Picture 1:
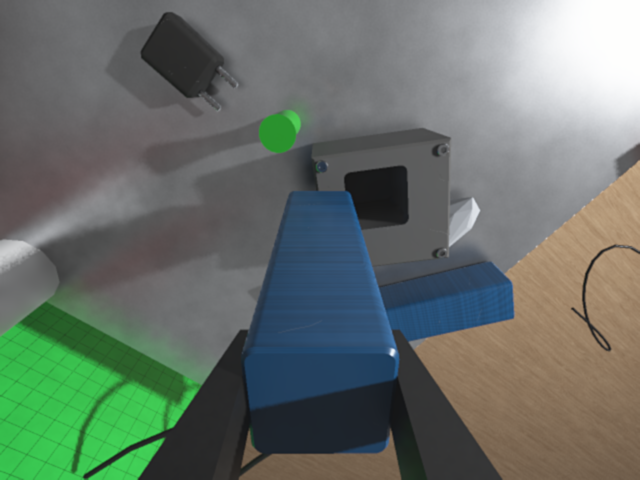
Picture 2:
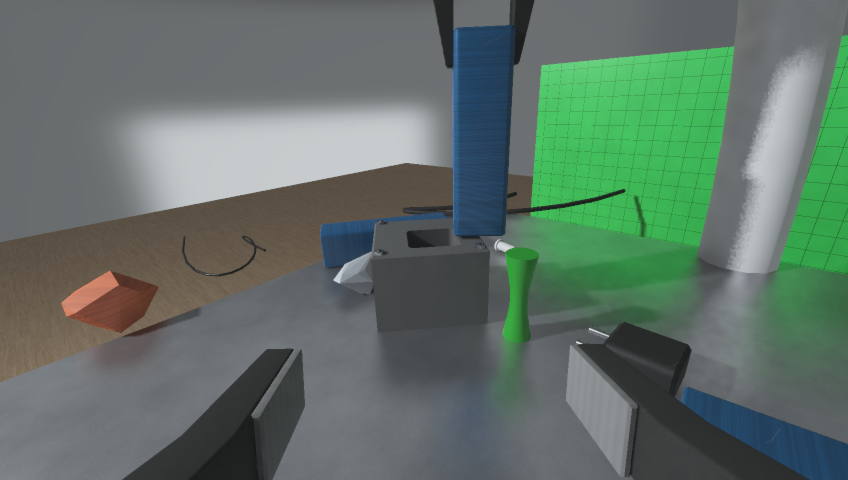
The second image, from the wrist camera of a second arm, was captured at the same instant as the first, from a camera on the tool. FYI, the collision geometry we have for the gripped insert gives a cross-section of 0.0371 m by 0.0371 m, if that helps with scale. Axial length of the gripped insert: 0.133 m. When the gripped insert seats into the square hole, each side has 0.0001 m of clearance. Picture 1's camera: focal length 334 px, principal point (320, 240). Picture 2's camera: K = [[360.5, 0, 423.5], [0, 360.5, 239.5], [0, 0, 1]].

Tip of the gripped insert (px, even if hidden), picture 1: (319, 219)
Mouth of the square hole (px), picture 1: (377, 199)
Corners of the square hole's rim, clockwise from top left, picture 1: (343, 173), (407, 164), (409, 223), (349, 231)
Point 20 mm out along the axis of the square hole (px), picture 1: (382, 210)
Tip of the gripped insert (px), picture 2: (477, 228)
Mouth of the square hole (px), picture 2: (432, 237)
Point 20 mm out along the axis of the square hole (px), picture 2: (431, 211)
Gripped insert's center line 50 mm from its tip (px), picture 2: (479, 162)
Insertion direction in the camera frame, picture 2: [0.03, 0.93, 0.35]
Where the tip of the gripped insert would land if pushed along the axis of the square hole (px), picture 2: (477, 231)
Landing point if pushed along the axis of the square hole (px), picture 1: (319, 218)

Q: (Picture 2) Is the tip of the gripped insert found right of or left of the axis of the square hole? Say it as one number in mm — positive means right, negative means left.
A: 34.4

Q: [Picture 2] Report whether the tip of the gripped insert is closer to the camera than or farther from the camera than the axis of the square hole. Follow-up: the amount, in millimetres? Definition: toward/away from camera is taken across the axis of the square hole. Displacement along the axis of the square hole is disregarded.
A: Farther, 13.6 mm

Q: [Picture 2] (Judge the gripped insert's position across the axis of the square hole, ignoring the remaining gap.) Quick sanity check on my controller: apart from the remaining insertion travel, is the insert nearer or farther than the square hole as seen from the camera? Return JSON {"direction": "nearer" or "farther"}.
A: {"direction": "farther"}

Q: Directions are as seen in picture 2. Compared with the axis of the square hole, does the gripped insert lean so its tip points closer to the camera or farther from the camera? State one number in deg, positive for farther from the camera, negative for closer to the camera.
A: 0

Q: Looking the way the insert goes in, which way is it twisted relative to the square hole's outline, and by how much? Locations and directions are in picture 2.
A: Clockwise, 8°

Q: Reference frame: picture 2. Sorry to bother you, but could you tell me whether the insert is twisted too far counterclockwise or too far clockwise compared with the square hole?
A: Clockwise
